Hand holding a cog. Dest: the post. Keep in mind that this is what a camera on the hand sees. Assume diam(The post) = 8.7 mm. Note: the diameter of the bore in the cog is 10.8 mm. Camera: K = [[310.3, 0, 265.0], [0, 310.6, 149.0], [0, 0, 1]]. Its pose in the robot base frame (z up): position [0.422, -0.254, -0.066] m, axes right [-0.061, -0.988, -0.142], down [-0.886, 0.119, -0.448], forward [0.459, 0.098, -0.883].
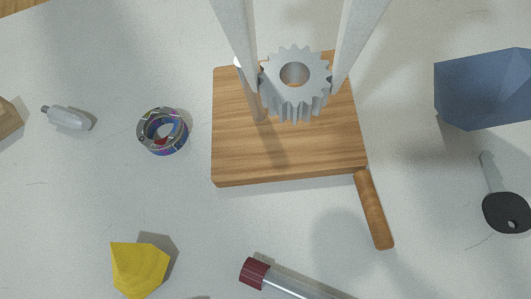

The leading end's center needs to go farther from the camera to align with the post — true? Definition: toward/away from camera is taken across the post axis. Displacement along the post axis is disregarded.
yes
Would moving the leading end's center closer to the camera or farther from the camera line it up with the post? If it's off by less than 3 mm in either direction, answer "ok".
farther
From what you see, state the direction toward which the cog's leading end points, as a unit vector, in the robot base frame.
[0.10, 0.07, -0.99]
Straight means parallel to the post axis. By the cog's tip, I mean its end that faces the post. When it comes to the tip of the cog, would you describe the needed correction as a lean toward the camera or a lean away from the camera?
Toward
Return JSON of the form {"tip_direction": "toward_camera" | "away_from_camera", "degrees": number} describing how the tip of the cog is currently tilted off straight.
{"tip_direction": "away_from_camera", "degrees": 6}
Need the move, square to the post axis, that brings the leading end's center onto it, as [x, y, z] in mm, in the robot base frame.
[25.2, 20.1, 0.0]
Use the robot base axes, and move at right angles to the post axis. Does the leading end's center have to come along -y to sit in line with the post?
no
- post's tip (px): (243, 59)
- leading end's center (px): (293, 94)
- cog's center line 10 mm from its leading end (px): (294, 79)
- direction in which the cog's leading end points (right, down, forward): [0.06, 0.37, 0.93]
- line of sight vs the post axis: 45°
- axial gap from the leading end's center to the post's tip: 3 mm
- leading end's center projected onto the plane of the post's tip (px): (294, 99)
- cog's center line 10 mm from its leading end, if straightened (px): (292, 77)
